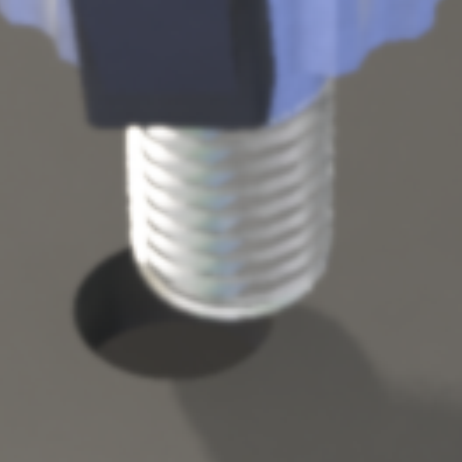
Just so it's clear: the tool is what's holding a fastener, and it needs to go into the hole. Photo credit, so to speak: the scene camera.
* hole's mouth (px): (174, 308)
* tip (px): (232, 250)
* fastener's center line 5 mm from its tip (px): (231, 194)
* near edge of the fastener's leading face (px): (233, 323)
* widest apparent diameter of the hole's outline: 203 px
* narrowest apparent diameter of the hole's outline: 141 px
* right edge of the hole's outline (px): (276, 307)
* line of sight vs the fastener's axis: 41.6°
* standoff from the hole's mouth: 5.6 mm
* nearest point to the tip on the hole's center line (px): (173, 241)
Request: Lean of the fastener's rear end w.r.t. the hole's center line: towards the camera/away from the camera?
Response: towards
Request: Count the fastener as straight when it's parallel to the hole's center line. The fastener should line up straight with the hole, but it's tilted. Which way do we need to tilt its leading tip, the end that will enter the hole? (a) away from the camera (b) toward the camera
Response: b
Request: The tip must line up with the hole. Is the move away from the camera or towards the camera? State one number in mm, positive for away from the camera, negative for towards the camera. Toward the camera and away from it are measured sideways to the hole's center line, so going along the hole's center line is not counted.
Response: 0.9
